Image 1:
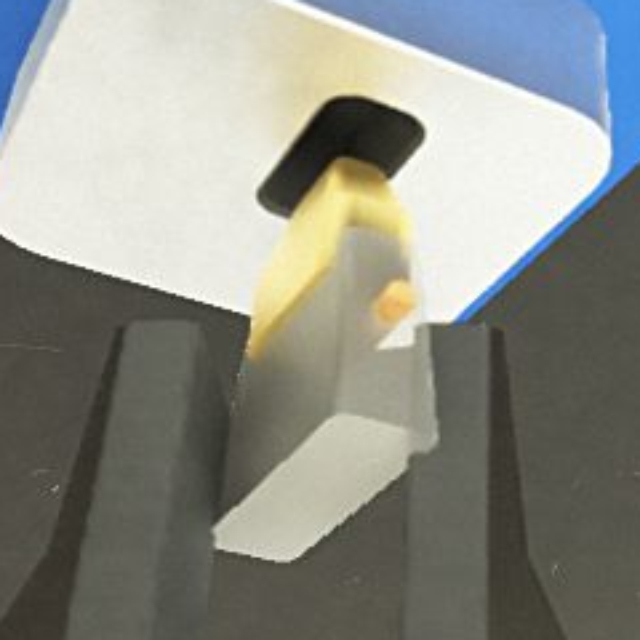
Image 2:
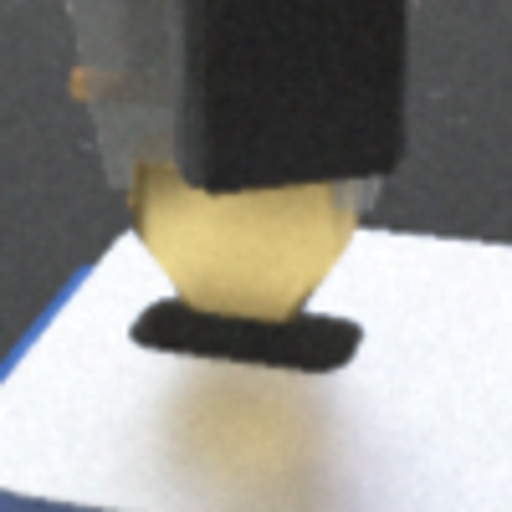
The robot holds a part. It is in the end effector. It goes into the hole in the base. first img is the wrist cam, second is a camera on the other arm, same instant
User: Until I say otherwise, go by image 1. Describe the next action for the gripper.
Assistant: It's lined up and straight, so push it straight in.

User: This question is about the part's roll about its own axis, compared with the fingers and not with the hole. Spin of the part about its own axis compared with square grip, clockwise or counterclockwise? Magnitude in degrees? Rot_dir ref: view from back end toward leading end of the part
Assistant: clockwise, 30°

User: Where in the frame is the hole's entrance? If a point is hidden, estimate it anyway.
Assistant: [338, 166]

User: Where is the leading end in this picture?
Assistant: [338, 191]

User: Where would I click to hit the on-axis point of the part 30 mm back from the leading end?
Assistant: [314, 455]

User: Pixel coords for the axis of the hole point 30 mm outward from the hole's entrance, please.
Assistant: [314, 421]

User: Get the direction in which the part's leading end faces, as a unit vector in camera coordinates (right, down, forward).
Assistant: [0.02, -0.79, 0.62]

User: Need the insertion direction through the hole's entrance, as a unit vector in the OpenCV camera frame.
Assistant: [0.02, -0.79, 0.62]

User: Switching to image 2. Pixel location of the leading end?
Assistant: [245, 303]

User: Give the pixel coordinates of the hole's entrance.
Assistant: [245, 332]

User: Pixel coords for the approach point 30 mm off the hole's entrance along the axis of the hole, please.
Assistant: [238, 52]

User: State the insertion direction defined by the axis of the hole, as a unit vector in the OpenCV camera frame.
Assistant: [0.05, 0.89, 0.45]

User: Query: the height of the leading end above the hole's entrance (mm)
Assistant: 3.2 mm

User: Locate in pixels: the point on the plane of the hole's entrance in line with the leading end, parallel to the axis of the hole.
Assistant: [246, 331]

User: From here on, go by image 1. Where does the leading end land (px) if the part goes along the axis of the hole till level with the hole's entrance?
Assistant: [341, 167]
